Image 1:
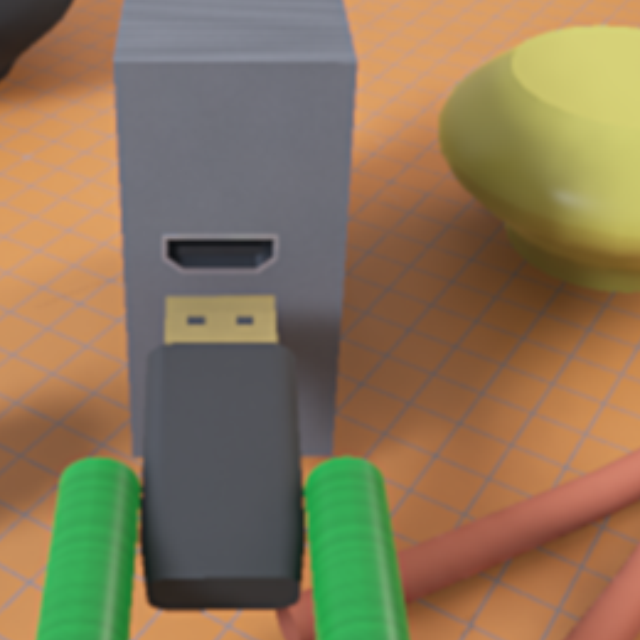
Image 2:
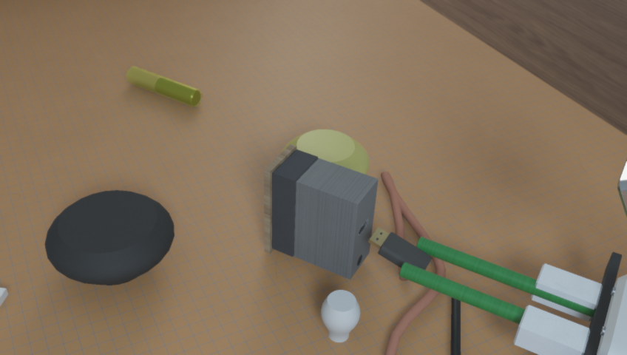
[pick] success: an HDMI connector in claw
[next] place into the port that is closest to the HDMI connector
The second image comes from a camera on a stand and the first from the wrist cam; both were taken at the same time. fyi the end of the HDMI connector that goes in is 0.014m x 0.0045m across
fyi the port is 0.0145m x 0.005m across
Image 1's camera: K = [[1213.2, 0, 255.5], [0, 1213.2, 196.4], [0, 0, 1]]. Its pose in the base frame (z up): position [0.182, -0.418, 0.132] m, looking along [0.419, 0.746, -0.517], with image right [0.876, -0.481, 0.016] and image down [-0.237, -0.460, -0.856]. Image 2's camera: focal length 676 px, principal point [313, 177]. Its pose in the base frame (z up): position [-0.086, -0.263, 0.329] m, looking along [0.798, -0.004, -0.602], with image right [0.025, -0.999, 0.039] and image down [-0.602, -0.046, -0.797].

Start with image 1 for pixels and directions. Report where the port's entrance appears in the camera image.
[220, 253]
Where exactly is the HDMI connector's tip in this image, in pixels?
[220, 305]
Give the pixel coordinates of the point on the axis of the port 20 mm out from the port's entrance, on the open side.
[220, 346]
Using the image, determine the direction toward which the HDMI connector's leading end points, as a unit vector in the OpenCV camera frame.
[-0.03, -0.72, 0.69]
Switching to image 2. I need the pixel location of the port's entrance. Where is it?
[363, 227]
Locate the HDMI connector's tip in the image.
[372, 234]
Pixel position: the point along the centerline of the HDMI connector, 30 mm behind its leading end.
[412, 259]
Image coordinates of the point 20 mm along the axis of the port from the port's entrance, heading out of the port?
[391, 238]
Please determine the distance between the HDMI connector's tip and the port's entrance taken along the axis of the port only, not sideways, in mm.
6.8 mm
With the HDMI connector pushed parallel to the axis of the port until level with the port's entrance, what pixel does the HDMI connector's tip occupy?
[362, 231]
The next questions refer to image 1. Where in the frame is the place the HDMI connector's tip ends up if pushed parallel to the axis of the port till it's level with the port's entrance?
[220, 275]
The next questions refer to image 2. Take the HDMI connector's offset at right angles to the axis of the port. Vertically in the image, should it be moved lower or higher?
Higher
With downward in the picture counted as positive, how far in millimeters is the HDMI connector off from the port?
+2.6 mm
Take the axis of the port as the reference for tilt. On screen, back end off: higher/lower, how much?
Lower, 11°
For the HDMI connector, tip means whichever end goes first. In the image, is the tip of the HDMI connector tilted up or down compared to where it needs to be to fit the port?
up
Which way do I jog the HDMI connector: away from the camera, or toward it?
toward
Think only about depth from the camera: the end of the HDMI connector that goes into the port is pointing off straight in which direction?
Toward the camera
